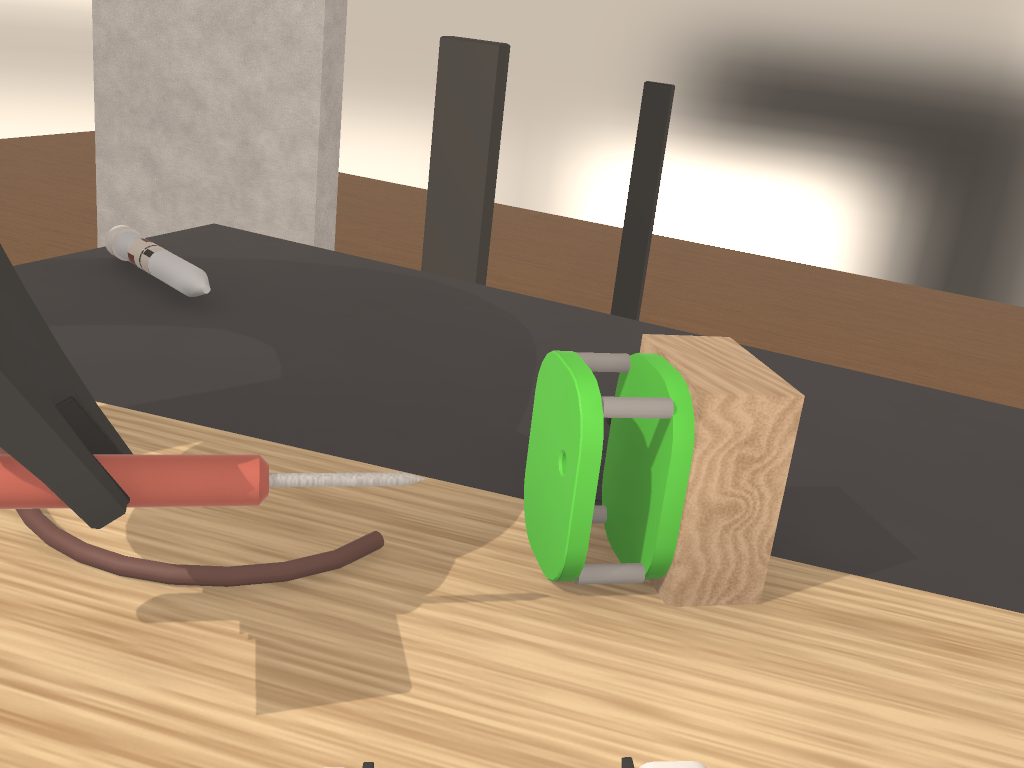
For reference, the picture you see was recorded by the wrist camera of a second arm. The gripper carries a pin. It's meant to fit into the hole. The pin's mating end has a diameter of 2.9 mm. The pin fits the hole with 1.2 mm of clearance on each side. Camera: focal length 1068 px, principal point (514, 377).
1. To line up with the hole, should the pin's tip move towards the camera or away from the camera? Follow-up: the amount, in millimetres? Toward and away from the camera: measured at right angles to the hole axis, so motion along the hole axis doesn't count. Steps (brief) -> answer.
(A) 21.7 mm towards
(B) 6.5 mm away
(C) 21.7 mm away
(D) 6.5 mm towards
Tip at (424, 479), hole at (562, 463)
Gap along the axis ≈ 37.9 mm
Pushed straight in, it lands at (590, 478)
Its miss has a component of 28.0 px towards the camera
Scale that way ≈ 1.29 px/mm
Offset = 28.0 / 1.29 = 21.7 mm
Answer: C
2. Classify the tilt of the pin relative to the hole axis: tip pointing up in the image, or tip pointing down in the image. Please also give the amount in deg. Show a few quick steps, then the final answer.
Tip at (424, 479)
50 mm back along its center line: (183, 480)
If it were straight, that would be at (183, 479)
The difference has a component of 1.2 px down in the image
At about 4.9 px/mm, that's 1.2 / 4.9 = 0.2 mm
Its back end leans asin(0.2 / 50) = 0° that way
Answer: 0°
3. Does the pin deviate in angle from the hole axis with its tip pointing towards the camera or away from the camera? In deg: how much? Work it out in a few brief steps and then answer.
If it were straight, the pin would be seen about 80° from end-on
It's seen about 81° from end-on
Its back end leans 81 - 80 = 1° away from the camera, so its tip points towards the camera
Answer: 1° towards
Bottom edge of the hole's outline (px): (562, 473)
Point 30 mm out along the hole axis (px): (442, 462)
